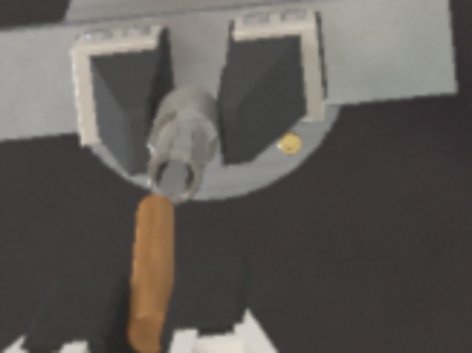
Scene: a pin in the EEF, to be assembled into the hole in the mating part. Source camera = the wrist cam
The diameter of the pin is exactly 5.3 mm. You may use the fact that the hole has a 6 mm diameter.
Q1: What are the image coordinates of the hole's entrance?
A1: (174, 177)

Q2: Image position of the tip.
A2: (156, 211)

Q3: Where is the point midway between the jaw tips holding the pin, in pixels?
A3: (157, 312)

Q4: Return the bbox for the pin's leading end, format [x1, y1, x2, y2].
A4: [138, 193, 174, 228]

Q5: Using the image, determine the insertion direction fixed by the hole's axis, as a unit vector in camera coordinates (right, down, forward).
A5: [-0.08, -0.09, 0.99]

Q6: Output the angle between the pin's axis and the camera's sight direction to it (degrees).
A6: 18 degrees

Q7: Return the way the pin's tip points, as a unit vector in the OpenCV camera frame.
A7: [-0.16, -0.08, 0.98]

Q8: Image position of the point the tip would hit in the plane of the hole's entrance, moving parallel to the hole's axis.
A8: (161, 190)

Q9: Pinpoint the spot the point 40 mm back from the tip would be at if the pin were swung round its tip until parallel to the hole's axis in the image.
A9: (125, 323)

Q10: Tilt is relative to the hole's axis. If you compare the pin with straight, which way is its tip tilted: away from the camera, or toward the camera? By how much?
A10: Away from the camera, 2 degrees

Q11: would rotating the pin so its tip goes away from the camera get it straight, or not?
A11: no

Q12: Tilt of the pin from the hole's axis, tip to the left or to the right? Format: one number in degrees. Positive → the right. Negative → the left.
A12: -4

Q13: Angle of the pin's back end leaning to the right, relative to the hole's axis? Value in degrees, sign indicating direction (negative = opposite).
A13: +4

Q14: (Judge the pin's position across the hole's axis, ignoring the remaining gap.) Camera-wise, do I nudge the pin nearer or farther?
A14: nearer

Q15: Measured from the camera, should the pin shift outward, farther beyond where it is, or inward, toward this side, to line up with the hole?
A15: Inward

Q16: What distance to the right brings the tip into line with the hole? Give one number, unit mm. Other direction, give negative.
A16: +1.4

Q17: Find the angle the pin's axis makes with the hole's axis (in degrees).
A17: 4 degrees
